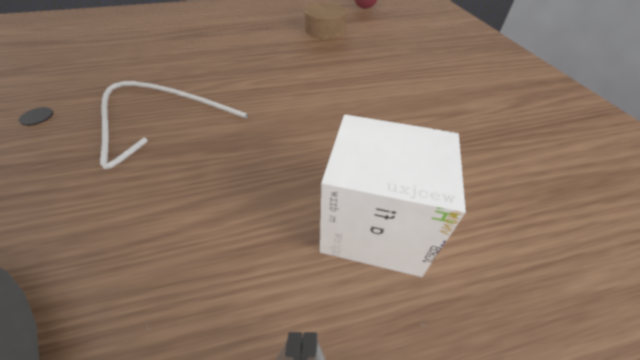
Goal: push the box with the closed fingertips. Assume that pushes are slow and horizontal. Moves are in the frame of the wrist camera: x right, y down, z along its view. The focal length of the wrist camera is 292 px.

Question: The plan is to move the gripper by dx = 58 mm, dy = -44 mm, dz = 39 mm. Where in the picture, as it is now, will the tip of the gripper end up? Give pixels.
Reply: [408, 230]

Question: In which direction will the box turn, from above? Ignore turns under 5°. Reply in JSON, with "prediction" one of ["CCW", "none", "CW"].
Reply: {"prediction": "CCW"}

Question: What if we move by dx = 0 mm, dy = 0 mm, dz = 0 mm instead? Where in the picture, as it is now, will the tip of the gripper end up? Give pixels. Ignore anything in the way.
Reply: [302, 345]
